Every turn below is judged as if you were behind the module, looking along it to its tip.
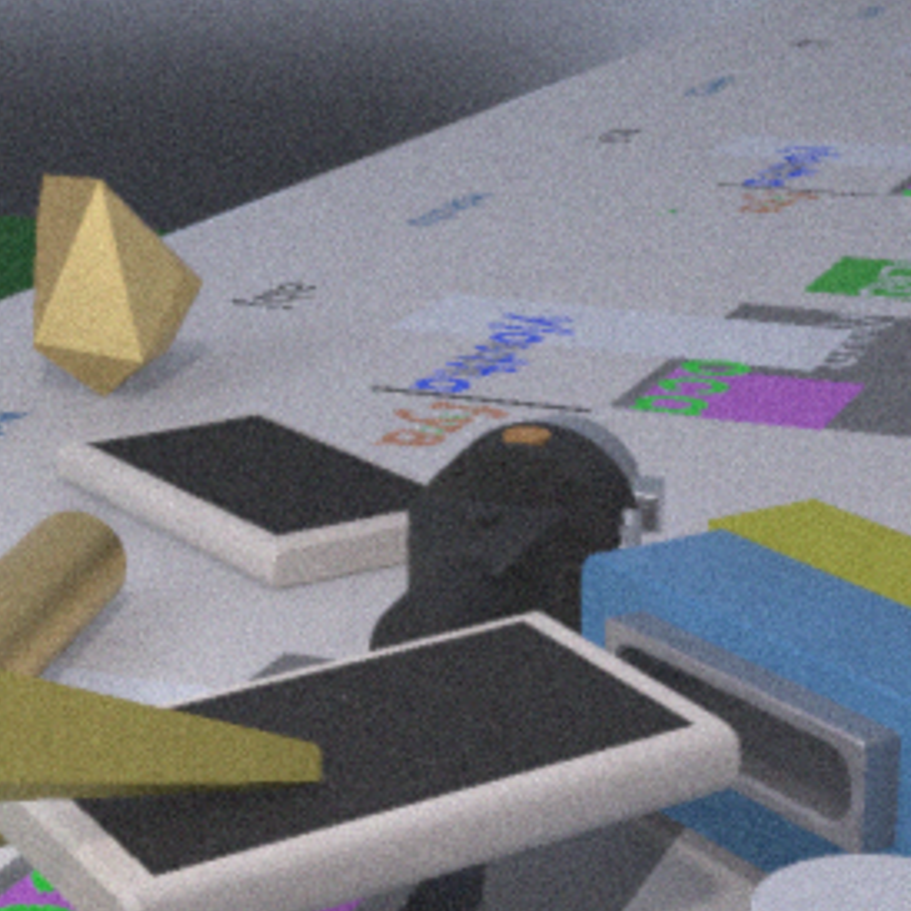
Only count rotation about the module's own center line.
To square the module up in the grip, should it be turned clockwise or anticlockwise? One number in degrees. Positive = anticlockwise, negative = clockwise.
31
